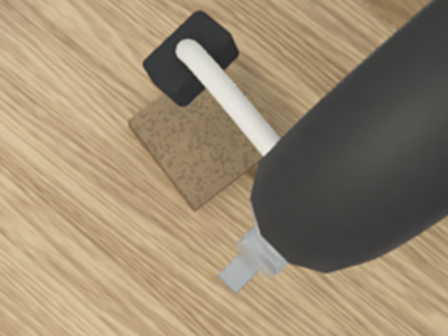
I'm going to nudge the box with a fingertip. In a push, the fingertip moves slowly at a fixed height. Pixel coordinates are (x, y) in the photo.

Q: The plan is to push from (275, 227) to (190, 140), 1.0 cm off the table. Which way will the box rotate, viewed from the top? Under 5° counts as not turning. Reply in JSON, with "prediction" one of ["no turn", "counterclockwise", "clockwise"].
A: {"prediction": "clockwise"}
